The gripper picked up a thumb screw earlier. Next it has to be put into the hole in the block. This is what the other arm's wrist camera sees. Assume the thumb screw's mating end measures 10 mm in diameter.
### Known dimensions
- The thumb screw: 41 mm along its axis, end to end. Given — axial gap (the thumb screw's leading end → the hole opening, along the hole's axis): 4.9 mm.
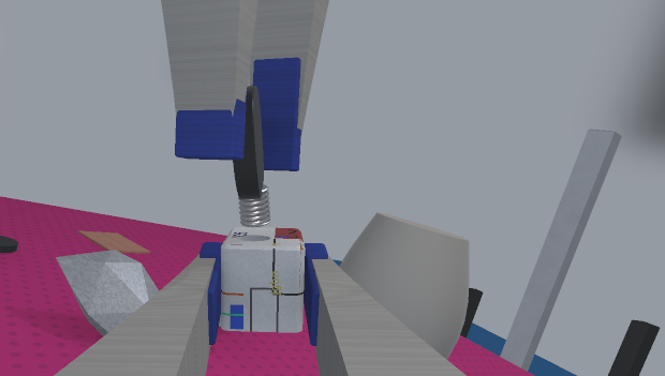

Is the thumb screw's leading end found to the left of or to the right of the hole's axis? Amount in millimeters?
right, 0.7 mm
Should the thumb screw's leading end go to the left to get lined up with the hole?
yes
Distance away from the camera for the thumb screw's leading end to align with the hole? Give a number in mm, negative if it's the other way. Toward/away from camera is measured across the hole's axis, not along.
-1.6
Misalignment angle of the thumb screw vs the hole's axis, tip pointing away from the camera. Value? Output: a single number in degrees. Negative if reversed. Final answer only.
11
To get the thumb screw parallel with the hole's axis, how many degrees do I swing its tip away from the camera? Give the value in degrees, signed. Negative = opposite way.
-11
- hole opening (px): (253, 238)
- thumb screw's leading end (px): (255, 222)
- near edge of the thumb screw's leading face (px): (255, 227)
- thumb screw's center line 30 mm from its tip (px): (248, 127)
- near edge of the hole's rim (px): (253, 241)
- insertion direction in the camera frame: [-0.02, 0.98, 0.18]
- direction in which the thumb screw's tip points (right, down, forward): [0.07, 0.93, 0.37]
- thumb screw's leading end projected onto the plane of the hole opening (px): (255, 237)
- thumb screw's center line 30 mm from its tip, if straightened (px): (256, 126)
